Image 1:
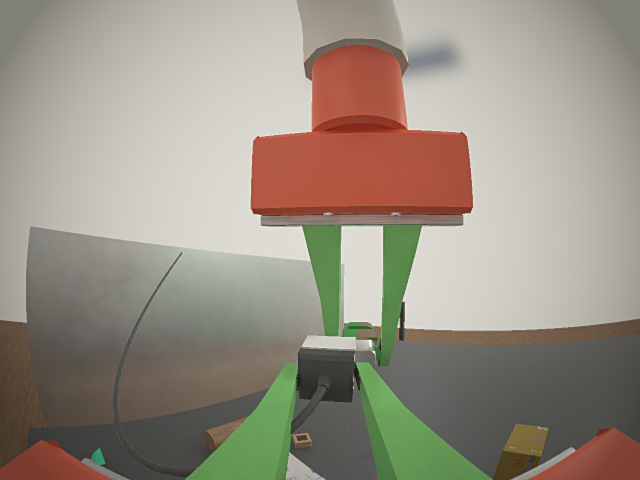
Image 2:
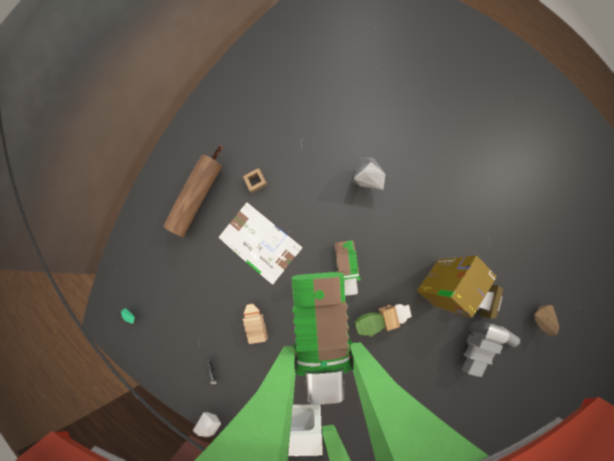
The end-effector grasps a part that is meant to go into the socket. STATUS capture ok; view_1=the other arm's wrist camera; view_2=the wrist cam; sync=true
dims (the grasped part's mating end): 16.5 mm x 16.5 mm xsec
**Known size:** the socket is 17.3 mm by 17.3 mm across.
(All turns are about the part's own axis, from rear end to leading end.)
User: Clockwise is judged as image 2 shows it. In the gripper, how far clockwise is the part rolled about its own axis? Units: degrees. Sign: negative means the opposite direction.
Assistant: 0.0
